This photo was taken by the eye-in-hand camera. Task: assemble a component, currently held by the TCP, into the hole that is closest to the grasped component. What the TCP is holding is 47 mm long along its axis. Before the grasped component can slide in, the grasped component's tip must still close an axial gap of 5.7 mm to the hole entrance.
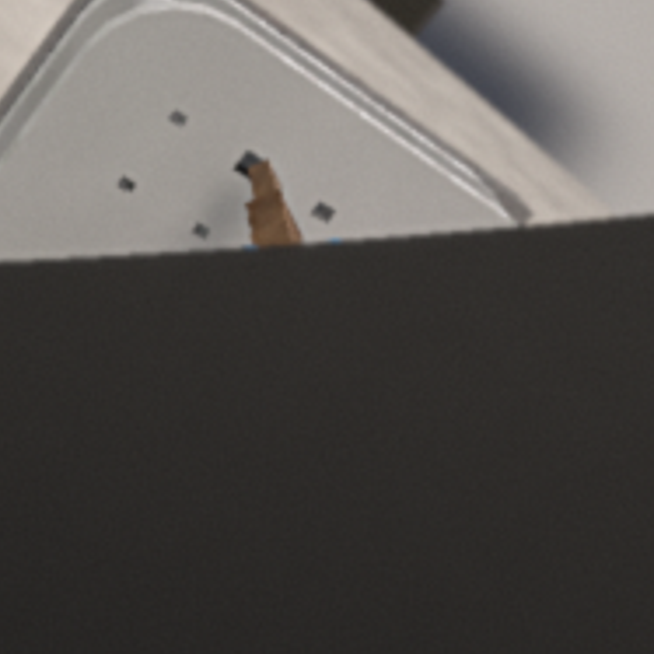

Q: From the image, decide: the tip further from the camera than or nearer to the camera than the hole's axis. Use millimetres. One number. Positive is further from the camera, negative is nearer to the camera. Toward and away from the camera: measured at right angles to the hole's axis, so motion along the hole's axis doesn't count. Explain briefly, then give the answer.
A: Tip at (264, 175), hole at (252, 167)
Gap along the axis ≈ 5.7 mm
Pushed straight in, it lands at (255, 155)
Its miss has a component of 10.2 px nearer to the camera
Scale that way ≈ 6.97 px/mm
Offset = 10.2 / 6.97 = 1.5 mm
Answer: -1.5
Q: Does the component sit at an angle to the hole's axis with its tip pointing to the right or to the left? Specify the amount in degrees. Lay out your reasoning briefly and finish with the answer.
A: Tip at (264, 175)
10 mm back along its center line: (271, 210)
If it were straight, that would be at (280, 213)
The difference has a component of 7.1 px to the left
At about 8.71 px/mm, that's 7.1 / 8.71 = 0.8 mm
Its tail end leans asin(0.8 / 10) = 5° that way, so its tip points to the right
Answer: 5° right
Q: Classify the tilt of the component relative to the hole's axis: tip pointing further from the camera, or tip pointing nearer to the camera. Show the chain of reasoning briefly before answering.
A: If it were straight, the component would be seen about 29° from end-on
It's seen about 24° from end-on
Its tail end leans 29 - 24 = 5° nearer to the camera, so its tip points further from the camera
Answer: further
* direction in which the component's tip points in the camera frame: [-0.18, -0.33, 0.93]
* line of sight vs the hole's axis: 28°
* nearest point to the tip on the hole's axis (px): (261, 187)
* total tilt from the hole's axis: 7°
